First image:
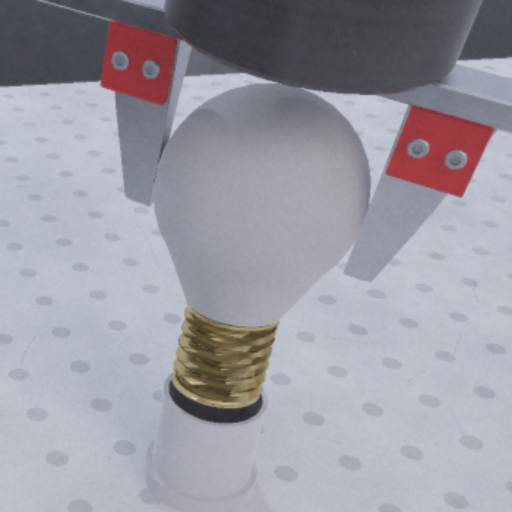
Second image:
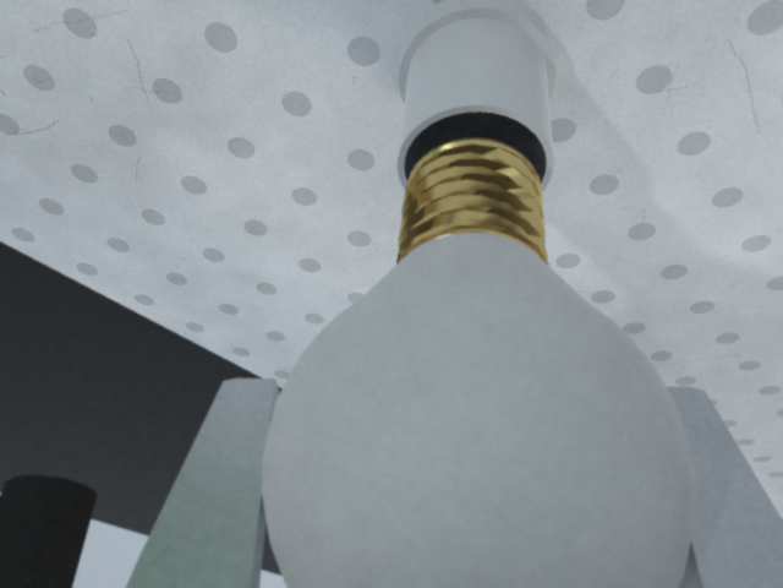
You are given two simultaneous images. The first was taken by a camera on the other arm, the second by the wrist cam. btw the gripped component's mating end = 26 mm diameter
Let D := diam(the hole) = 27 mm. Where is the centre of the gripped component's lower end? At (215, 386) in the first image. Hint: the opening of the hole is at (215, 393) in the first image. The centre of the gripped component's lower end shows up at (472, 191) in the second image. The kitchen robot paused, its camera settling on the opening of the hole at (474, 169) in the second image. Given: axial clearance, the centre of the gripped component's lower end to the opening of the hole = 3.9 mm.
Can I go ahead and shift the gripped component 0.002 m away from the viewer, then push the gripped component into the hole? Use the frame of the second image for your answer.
No. That move goes the wrong way. Tilt the gripped component's rear end 7° away from the viewer, pivoting on its leading end. Shift the gripped component 0.002 m toward the viewer. Then push it straight in.
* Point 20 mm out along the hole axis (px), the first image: (227, 336)
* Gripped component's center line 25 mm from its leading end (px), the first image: (233, 307)
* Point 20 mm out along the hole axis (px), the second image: (472, 249)
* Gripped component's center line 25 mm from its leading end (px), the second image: (470, 287)
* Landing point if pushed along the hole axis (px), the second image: (472, 176)
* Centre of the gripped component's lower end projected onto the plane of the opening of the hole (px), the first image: (213, 397)
